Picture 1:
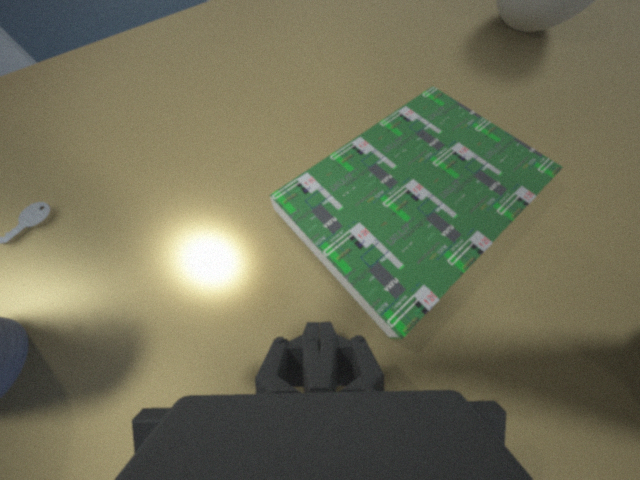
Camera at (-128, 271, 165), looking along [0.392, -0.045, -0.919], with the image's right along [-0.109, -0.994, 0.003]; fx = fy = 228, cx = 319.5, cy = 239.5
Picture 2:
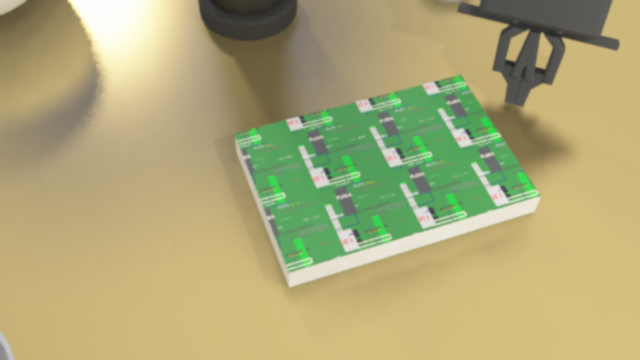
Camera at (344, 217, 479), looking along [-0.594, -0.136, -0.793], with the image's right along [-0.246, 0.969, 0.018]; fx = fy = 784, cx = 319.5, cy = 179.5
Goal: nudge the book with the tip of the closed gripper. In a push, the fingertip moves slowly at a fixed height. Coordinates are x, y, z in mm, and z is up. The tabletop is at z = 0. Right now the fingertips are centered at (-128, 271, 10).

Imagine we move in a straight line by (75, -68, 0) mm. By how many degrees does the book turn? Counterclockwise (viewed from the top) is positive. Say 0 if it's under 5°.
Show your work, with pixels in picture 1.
The push goes from (319, 337) to (396, 221).
In picture 1, it goes mostly up.
The center of mass is at (415, 189).
The push's line passes through the center of mass.
Pushing up, through the center of mass, slides it with almost no turn.
Answer: 0

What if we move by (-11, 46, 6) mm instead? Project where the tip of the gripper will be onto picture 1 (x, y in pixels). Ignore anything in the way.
(242, 368)
